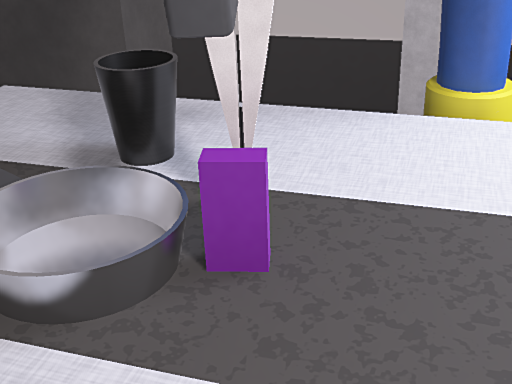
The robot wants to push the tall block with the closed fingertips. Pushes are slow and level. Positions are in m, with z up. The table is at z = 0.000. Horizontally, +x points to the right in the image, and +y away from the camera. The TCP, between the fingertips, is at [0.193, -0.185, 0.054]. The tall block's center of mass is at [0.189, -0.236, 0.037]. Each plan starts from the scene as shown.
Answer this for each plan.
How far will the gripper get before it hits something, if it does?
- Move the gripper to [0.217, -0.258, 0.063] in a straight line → About 0.042 m
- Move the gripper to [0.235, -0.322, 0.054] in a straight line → About 0.040 m
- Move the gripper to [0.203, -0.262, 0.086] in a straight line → About 0.043 m
